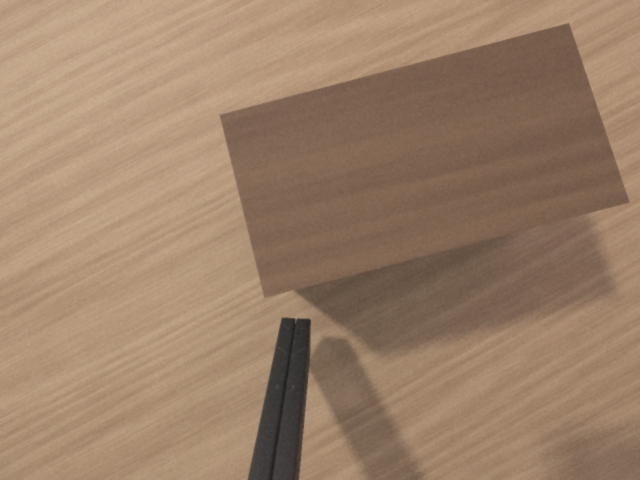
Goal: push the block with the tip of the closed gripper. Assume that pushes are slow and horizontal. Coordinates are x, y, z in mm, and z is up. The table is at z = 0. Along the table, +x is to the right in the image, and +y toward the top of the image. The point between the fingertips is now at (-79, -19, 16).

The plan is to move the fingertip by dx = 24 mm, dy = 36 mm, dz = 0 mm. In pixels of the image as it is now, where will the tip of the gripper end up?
(365, 230)

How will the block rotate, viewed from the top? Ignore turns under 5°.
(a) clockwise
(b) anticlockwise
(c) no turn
a
